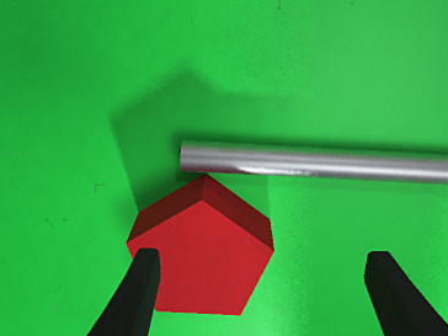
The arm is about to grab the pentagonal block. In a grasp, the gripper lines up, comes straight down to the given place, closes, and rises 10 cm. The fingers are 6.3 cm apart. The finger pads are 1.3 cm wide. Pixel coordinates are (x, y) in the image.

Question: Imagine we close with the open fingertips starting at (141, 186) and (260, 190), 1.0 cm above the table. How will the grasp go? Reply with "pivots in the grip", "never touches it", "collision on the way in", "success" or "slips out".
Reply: slips out
